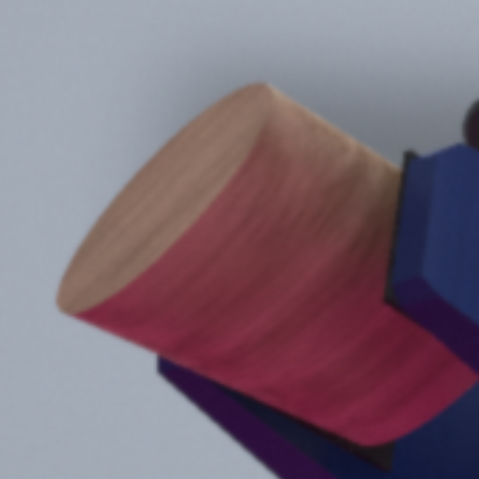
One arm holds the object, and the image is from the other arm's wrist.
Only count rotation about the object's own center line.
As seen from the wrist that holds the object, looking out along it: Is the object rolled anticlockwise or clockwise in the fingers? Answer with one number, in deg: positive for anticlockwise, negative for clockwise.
-30
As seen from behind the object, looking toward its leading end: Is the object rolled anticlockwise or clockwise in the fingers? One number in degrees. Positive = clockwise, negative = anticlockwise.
30
